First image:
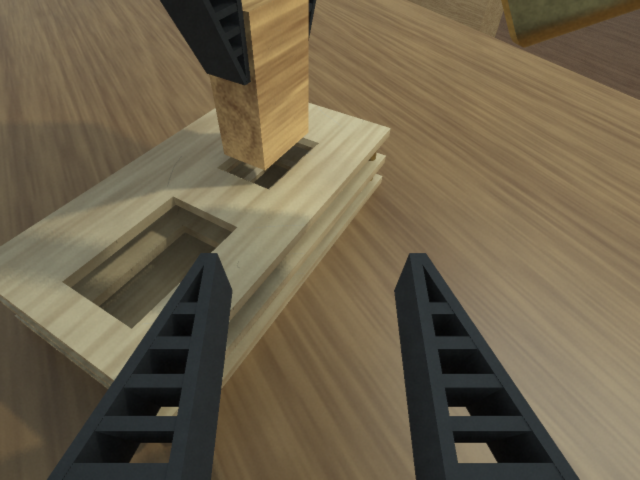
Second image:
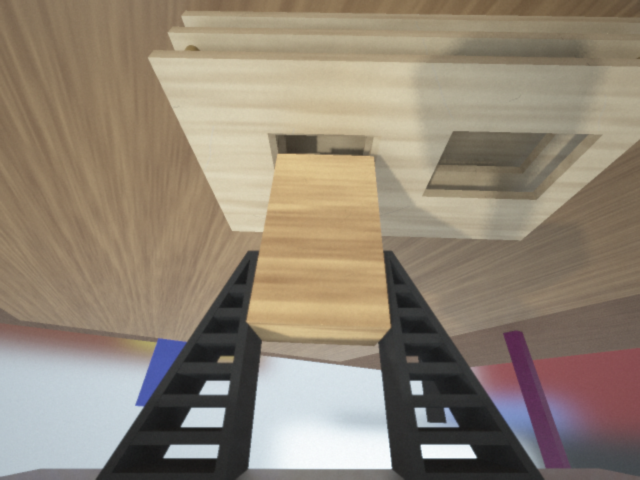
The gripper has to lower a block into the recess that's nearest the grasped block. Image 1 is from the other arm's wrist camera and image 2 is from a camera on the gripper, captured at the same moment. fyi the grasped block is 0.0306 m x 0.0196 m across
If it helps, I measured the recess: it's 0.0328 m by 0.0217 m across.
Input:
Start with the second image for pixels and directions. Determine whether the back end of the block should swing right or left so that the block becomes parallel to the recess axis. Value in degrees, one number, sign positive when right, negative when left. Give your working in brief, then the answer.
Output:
Tip at (324, 177)
50 mm back along its center line: (318, 321)
If it were straight, that would be at (319, 321)
The difference has a component of 0.3 px left
At about 4.0 px/mm, that's 0.3 / 4.0 = 0.1 mm
Its back end leans asin(0.1 / 50) = 0° that way
Answer: 0
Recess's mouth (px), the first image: (269, 155)
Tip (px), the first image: (267, 142)
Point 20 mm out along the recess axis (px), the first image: (266, 110)
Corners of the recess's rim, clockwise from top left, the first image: (223, 167), (271, 129), (312, 143), (267, 185)
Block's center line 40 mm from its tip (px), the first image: (258, 38)
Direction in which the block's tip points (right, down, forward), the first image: [-0.01, 0.68, 0.73]
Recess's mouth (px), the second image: (323, 165)
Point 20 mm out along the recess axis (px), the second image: (321, 208)
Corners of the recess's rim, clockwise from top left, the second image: (274, 138), (374, 140), (364, 187), (282, 185)
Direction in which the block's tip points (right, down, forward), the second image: [0.04, -0.84, 0.54]
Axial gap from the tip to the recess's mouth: 6.2 mm
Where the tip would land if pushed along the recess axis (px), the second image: (325, 165)
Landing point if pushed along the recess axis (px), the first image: (269, 155)
